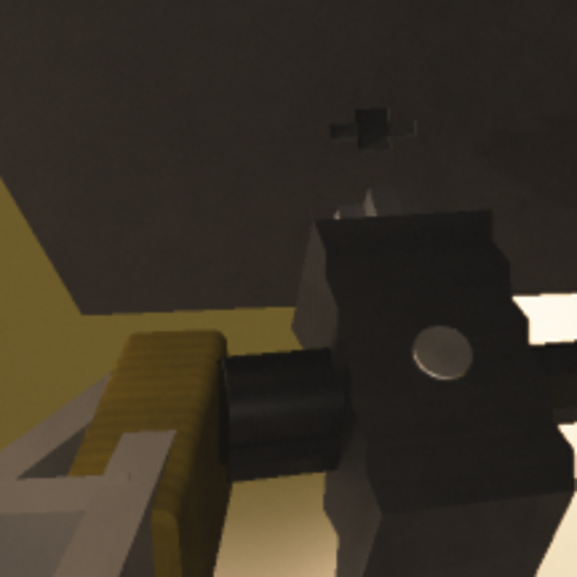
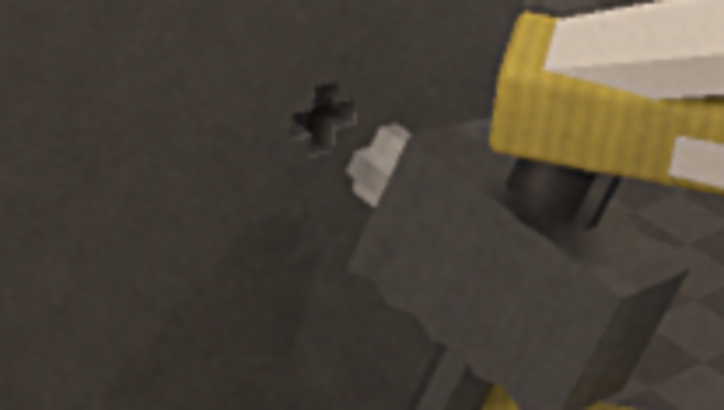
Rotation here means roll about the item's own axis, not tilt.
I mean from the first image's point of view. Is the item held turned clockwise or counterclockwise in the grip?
Clockwise
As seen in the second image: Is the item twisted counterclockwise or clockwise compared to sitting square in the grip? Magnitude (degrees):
Clockwise, 12°
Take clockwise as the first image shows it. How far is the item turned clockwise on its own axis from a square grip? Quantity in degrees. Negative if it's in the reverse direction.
+12
